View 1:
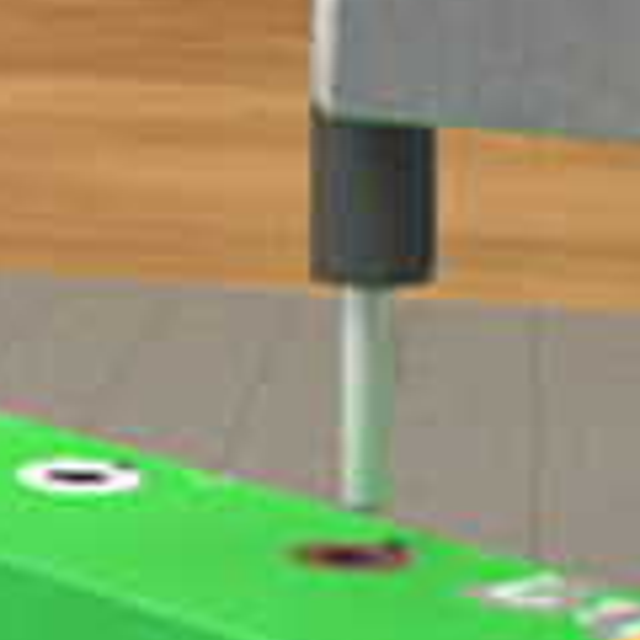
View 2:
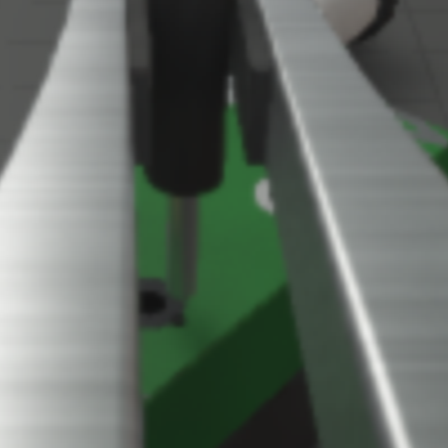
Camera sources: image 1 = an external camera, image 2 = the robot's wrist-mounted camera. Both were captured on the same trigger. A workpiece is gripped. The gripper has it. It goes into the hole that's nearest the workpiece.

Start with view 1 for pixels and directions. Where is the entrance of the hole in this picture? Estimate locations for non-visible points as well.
(349, 557)
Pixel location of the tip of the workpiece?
(368, 508)
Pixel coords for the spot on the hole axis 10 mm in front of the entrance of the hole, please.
(357, 429)
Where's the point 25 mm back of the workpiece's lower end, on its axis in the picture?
(373, 187)
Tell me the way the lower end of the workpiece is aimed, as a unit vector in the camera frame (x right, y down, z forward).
[0.01, 0.98, 0.22]
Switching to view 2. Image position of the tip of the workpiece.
(181, 292)
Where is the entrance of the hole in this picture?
(148, 302)
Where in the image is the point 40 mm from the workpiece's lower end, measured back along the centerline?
(188, 9)
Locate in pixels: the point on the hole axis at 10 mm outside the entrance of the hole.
(149, 242)
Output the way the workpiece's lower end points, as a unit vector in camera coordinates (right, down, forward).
[0.02, 0.90, 0.43]
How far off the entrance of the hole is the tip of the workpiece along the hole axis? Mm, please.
2.9 mm
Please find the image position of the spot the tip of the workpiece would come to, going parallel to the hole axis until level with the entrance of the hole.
(180, 310)
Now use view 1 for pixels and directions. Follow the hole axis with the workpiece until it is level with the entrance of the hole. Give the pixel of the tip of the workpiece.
(366, 545)
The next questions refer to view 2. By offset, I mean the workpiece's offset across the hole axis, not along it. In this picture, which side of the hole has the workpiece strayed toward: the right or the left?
It has strayed toward the right.
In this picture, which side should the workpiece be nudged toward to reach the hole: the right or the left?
It should be nudged toward the left.
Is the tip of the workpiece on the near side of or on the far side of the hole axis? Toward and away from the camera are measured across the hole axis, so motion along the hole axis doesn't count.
near side
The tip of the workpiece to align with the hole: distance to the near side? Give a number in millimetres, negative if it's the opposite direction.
-1.1
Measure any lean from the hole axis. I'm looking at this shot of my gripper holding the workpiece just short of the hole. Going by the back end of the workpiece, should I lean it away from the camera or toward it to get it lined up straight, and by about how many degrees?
Toward the camera, 2.6°
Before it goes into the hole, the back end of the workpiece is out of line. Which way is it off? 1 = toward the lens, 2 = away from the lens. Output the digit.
2
